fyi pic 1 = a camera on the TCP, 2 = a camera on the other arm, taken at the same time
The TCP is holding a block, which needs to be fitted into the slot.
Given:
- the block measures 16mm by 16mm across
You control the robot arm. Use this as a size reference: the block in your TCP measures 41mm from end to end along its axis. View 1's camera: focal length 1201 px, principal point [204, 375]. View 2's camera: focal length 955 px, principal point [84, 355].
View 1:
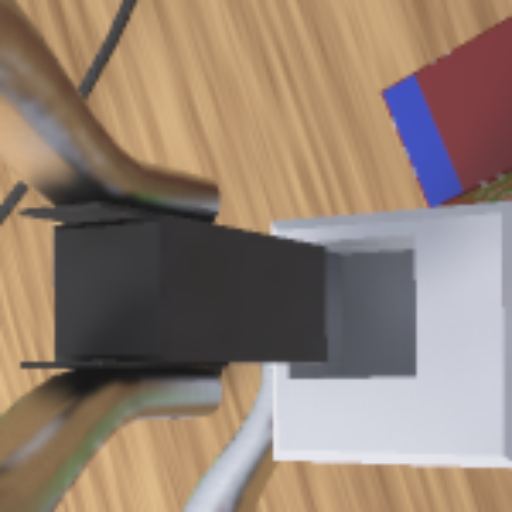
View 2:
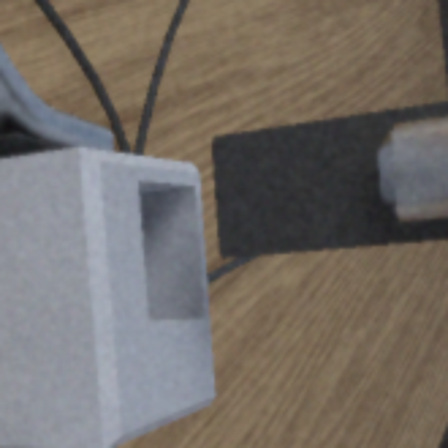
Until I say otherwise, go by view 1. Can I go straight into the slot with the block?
Not yet. Move the block 7 mm toward the camera. Then guide it straight in.
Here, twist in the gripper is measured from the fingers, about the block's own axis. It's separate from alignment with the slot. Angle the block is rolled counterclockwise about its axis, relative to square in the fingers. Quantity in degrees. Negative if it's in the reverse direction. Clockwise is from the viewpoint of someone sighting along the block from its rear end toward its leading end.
0.0
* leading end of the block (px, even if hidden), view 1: [277, 306]
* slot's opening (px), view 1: [350, 308]
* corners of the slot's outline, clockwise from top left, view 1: [288, 243], [415, 234], [416, 377], [289, 378]
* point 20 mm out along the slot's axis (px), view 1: [285, 302]
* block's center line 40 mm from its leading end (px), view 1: [109, 290]
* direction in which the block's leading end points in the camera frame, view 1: [0.53, 0.00, 0.85]
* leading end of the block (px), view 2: [234, 199]
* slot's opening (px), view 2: [173, 254]
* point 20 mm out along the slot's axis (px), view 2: [310, 241]
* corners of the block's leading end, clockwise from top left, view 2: [211, 143], [248, 150], [254, 251], [218, 253]
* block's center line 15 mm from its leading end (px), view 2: [342, 187]
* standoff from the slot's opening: 10 mm
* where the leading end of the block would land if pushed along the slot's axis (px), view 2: [170, 207]
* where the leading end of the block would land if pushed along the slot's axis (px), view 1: [308, 309]
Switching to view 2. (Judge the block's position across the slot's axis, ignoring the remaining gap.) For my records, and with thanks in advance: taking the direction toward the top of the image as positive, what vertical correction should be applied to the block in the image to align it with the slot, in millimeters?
-7 mm
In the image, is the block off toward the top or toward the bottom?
Top
